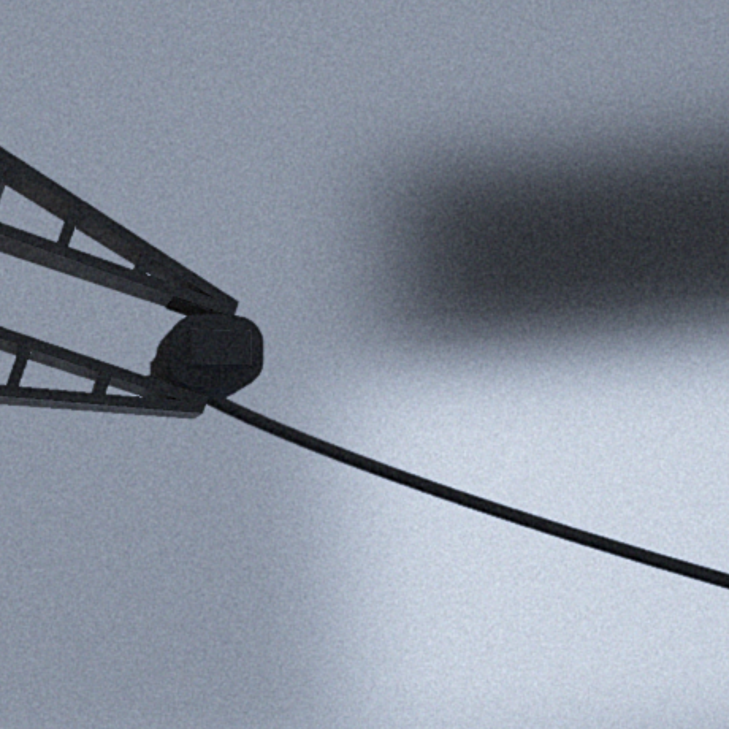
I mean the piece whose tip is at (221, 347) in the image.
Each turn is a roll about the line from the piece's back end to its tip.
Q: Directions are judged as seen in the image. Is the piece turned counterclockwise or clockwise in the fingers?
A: counterclockwise

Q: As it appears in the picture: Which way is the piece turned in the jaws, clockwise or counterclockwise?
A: counterclockwise

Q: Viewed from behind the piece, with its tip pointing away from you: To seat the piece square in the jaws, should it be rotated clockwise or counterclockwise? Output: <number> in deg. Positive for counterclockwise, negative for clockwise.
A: 18
